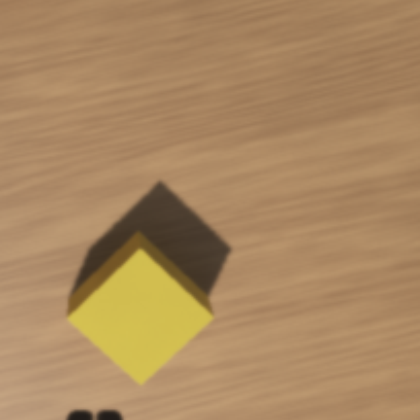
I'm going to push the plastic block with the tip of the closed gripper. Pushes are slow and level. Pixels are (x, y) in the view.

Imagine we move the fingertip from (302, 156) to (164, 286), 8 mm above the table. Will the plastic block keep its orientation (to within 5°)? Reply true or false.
true
